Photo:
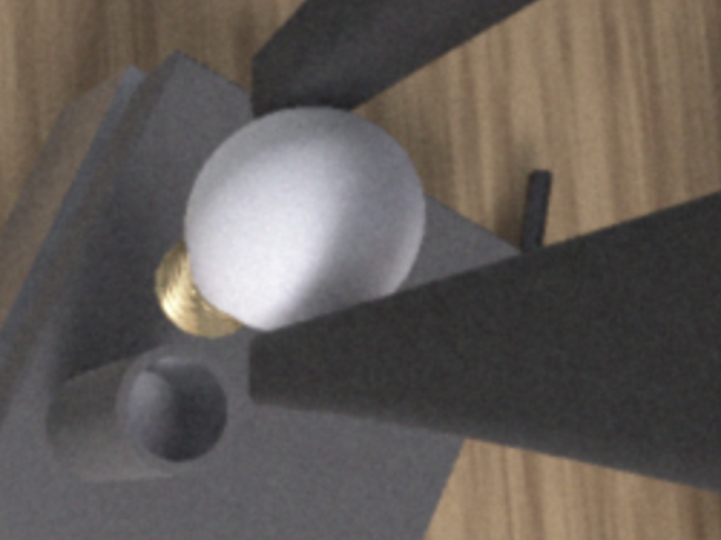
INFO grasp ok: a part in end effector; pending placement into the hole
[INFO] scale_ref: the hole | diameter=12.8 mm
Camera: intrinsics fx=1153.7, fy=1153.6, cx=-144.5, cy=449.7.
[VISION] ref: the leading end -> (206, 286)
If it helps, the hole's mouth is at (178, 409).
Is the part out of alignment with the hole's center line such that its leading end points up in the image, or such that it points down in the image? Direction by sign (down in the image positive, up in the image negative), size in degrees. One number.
4
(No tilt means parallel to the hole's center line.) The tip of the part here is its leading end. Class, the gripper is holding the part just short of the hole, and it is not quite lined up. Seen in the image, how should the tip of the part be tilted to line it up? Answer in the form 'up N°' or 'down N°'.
up 4°
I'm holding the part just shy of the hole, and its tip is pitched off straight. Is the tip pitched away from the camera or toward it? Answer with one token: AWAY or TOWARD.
AWAY
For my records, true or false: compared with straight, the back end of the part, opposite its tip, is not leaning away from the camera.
True
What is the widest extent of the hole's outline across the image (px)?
105 px
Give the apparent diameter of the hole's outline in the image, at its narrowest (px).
98 px
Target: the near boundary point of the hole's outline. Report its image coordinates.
(131, 425)
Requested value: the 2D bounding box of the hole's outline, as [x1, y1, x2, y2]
[128, 357, 227, 462]
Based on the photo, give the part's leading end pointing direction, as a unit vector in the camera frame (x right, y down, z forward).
[-0.04, 0.09, 0.99]
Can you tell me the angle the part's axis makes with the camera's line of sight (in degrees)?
23°
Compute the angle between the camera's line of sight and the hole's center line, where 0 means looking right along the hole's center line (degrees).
25°
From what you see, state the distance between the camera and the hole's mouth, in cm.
14.6 cm
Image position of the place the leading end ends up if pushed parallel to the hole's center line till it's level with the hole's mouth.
(164, 305)
